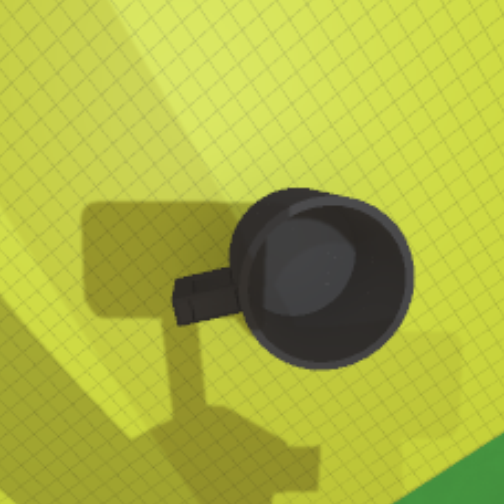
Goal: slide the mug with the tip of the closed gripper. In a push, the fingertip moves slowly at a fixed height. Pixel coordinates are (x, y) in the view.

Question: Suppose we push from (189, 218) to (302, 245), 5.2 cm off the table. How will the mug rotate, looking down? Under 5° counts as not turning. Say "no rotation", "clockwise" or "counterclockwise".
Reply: clockwise
